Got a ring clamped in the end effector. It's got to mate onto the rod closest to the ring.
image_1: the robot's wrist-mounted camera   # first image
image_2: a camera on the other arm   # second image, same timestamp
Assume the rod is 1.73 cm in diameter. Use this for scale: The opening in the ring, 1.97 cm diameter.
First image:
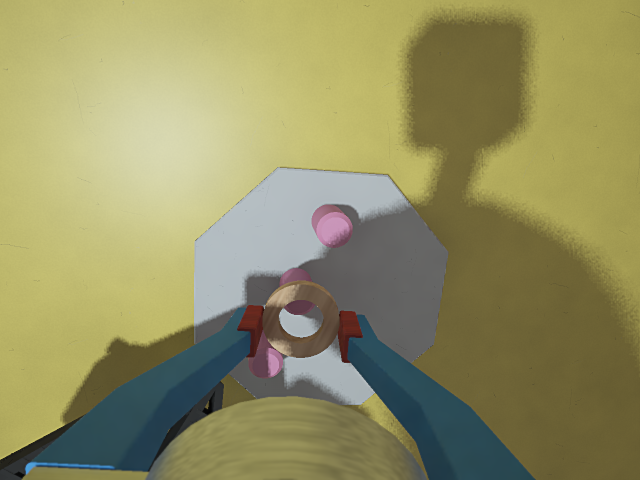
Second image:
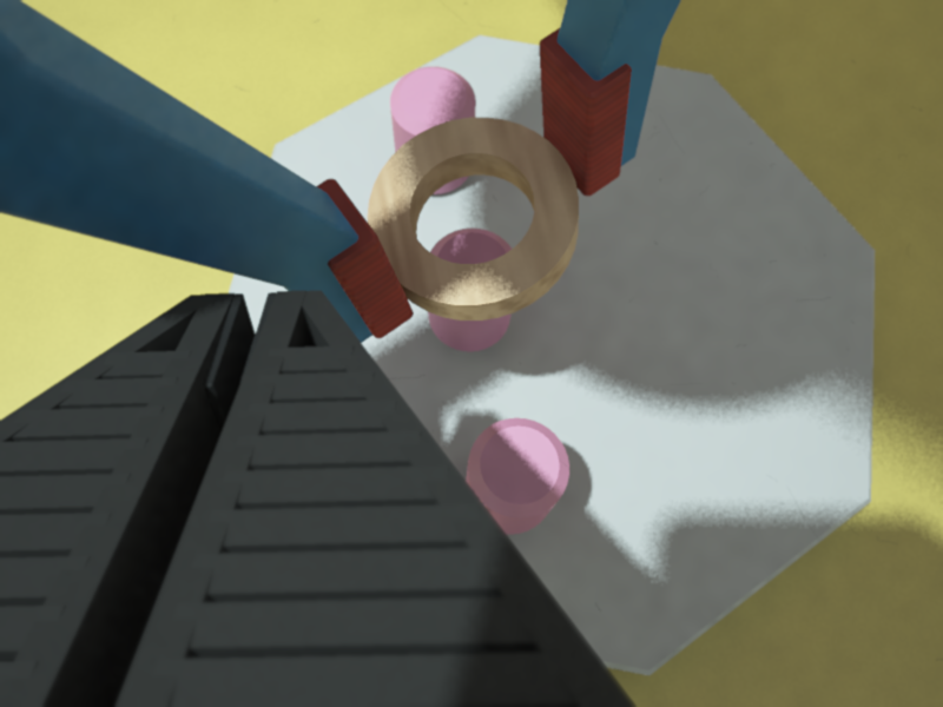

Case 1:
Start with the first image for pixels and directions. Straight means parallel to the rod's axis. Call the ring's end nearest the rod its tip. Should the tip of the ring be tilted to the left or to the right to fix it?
The tip should be tilted to the left.

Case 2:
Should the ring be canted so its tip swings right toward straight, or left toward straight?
Left

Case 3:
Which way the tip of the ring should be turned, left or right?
It should be turned to the left.

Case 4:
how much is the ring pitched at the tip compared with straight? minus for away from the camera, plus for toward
-6.0°

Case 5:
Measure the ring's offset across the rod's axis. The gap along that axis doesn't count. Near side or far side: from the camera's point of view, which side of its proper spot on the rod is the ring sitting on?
Far side

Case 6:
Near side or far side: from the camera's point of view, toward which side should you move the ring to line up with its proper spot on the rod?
Near side

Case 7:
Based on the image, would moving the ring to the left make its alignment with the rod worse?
Yes

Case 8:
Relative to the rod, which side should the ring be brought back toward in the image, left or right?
Right
